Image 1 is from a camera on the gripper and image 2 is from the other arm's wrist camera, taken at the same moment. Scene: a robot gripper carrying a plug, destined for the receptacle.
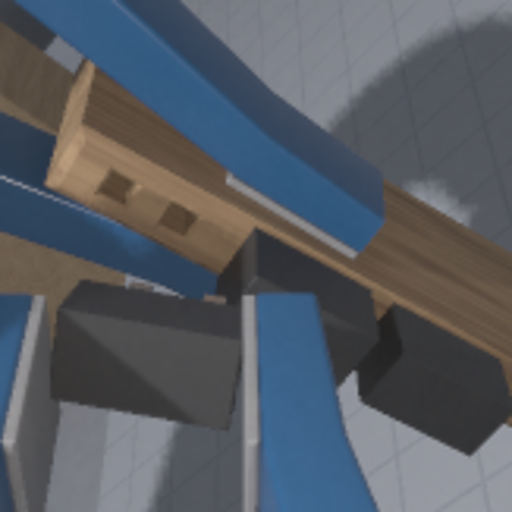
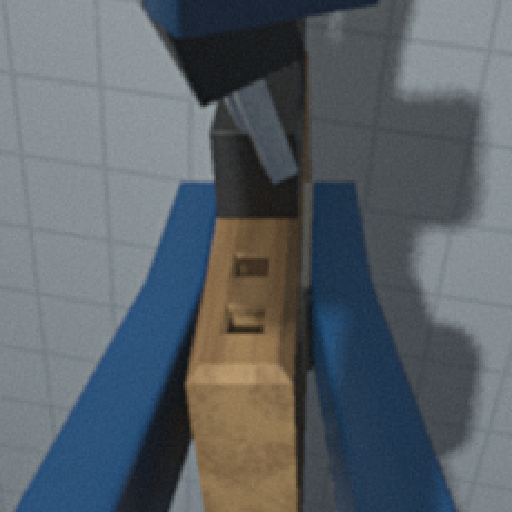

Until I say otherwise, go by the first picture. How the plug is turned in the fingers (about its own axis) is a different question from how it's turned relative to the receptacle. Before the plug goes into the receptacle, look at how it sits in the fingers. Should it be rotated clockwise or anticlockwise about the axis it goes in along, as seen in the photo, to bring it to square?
It should be rotated anticlockwise.
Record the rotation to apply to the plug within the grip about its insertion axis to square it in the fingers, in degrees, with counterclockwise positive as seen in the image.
+9°
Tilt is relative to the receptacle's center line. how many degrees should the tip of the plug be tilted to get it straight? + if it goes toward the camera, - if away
+18°
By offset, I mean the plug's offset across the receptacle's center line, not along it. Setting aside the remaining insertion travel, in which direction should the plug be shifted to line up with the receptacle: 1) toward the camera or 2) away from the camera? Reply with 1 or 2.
1
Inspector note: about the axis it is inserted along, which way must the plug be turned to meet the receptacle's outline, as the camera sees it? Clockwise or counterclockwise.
clockwise
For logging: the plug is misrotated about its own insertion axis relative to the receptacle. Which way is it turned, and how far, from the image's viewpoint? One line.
counterclockwise 24 degrees
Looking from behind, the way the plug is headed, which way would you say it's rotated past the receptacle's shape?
Counterclockwise.
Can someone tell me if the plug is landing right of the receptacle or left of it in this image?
It's landing right of it.
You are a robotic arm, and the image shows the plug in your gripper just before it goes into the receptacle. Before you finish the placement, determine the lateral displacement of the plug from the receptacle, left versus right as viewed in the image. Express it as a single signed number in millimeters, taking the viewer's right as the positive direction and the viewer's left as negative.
+6.3 mm
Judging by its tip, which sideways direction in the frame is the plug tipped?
Right
